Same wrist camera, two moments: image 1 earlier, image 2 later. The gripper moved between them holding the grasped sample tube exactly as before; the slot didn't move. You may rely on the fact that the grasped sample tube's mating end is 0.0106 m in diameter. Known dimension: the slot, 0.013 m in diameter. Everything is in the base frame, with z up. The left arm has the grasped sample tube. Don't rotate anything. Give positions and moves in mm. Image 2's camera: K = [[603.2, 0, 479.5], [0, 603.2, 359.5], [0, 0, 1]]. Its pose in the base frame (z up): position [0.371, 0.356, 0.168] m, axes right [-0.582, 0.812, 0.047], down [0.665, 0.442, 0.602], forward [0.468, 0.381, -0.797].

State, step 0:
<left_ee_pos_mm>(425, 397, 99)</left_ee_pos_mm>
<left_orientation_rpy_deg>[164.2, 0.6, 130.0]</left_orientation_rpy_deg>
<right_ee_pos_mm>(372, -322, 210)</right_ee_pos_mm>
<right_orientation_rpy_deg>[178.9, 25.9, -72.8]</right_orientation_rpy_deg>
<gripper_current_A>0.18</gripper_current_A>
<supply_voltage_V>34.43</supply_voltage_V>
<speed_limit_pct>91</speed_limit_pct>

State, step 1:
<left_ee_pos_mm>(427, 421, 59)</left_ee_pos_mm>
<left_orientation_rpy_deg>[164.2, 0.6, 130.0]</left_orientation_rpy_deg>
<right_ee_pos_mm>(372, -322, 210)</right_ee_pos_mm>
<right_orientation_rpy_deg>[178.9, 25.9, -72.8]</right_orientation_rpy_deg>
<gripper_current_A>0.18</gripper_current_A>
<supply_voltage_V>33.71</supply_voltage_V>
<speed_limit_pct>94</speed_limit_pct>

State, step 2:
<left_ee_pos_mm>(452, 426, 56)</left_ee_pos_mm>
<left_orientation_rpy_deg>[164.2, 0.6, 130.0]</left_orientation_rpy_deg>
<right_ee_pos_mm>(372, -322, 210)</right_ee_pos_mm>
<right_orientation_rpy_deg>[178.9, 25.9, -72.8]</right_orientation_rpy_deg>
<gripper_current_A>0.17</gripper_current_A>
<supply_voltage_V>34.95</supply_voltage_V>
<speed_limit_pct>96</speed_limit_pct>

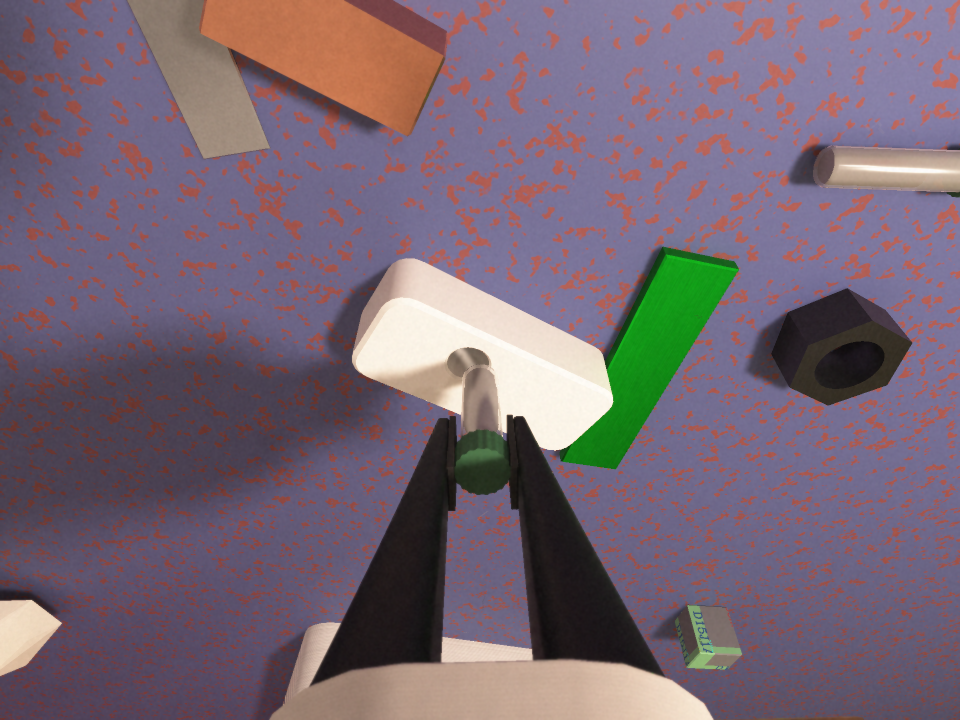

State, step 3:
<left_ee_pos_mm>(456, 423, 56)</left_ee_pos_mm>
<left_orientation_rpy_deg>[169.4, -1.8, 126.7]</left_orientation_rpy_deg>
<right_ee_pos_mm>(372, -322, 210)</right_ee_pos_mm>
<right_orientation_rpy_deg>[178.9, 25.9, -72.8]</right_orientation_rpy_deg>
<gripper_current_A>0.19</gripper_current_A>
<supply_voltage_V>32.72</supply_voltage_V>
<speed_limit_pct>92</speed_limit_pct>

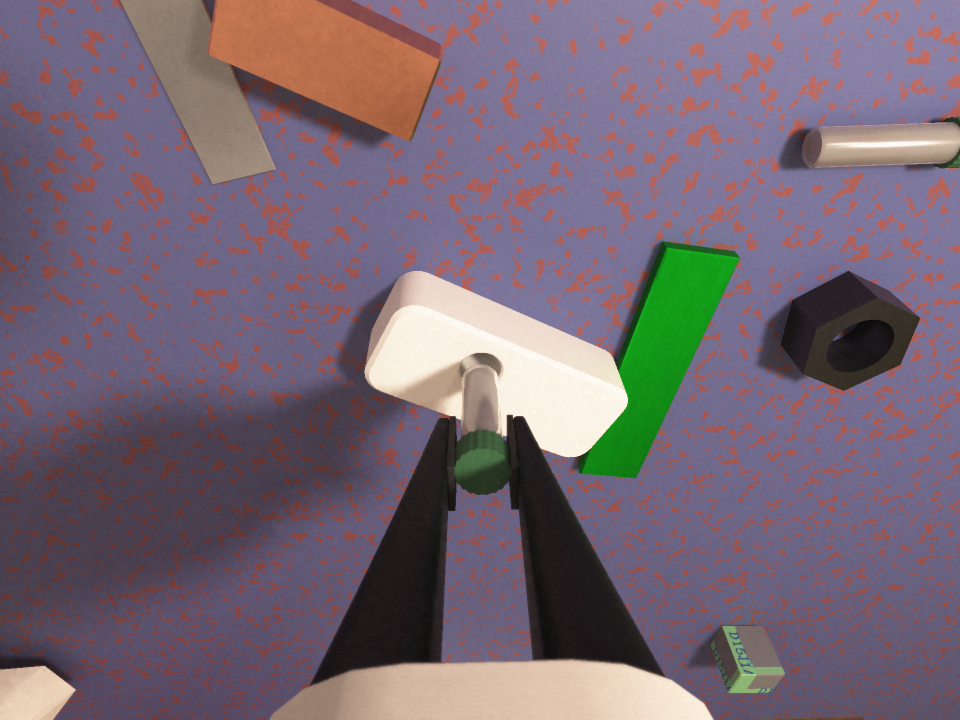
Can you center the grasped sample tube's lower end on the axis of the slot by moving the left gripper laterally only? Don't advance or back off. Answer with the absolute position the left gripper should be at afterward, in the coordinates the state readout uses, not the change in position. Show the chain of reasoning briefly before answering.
Now at (456, 423, 56)
Move by (2, 2, 0)
x: 456 + 2 = 458
y: 423 + 2 = 425
z: 56 + 0 = 56
=> (458, 425, 56)
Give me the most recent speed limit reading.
92%
